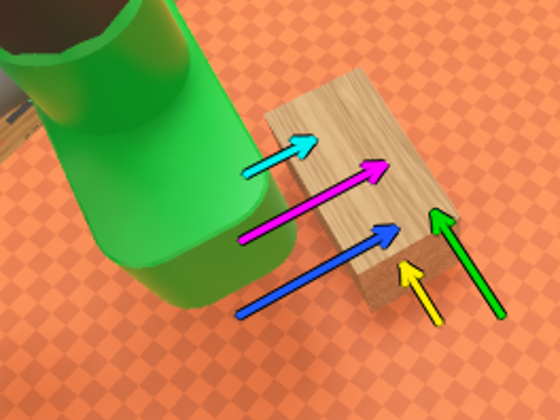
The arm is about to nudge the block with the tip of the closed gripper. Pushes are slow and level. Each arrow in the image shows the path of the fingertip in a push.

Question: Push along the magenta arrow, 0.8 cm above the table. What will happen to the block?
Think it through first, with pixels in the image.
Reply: The push goes from [241, 240] to [383, 165].
In the image, it goes mostly right.
The center of mass is at [366, 192]. Projected to the push's height, it's at [371, 211].
The push's line passes above the center of mass.
Pushing right, above the center of mass, turns it clockwise.
Answer: It slides, and turns clockwise by about 25° (seen from above).
